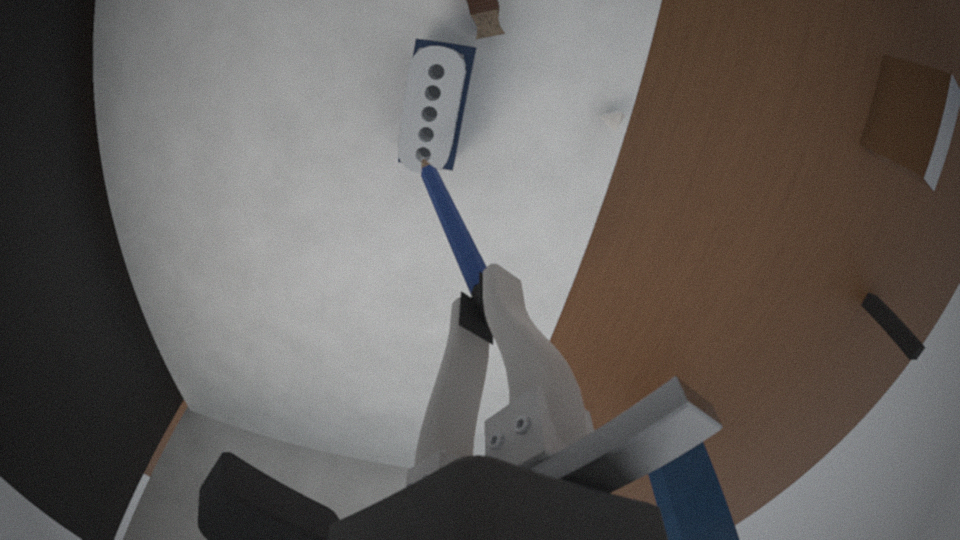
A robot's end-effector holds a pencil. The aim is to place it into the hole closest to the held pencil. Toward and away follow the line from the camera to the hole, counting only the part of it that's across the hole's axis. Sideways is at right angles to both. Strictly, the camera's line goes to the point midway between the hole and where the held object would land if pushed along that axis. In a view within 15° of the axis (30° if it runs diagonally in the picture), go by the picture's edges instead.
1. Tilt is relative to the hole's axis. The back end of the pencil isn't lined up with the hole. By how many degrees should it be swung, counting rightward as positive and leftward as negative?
-20°
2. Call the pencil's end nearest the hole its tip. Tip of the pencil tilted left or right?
Left
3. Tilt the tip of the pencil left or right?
Right
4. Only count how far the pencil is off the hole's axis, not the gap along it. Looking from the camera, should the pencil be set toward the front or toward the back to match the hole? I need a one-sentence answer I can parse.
It should be set toward the back.
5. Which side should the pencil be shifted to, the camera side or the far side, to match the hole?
The far side, 2.0 mm.
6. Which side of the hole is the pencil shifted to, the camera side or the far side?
The camera side, 2.0 mm.
